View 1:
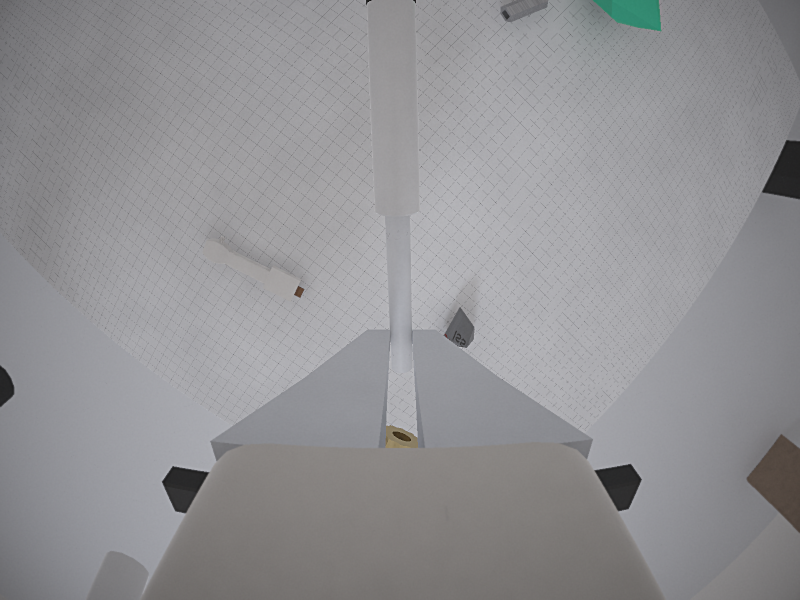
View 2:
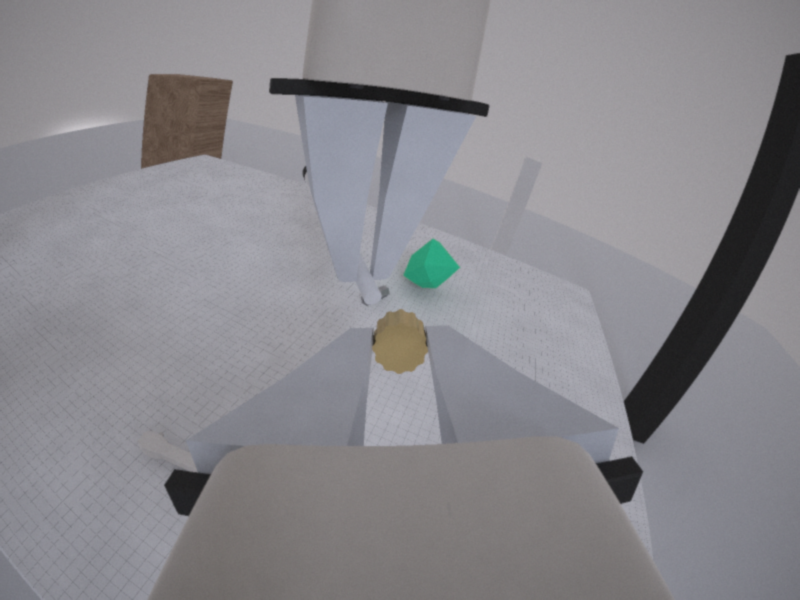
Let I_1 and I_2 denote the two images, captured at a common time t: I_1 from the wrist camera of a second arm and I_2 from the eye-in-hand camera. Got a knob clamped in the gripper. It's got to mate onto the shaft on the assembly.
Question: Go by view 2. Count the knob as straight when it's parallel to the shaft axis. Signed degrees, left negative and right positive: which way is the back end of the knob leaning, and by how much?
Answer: -10°
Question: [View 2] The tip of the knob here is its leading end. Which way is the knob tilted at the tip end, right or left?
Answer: Right
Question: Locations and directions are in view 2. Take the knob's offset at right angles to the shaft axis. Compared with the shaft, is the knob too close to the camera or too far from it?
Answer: Too close
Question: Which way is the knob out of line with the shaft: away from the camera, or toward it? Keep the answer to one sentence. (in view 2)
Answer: It is out of line toward the camera.
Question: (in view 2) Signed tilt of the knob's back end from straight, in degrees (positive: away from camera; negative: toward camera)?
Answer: -33°
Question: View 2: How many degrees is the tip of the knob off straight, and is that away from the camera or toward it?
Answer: 33°, away from the camera
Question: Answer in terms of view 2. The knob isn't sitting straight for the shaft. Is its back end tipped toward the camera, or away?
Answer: Toward
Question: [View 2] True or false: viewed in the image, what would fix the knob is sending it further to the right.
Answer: False
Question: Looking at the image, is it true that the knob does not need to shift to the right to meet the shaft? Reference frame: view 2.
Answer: Yes
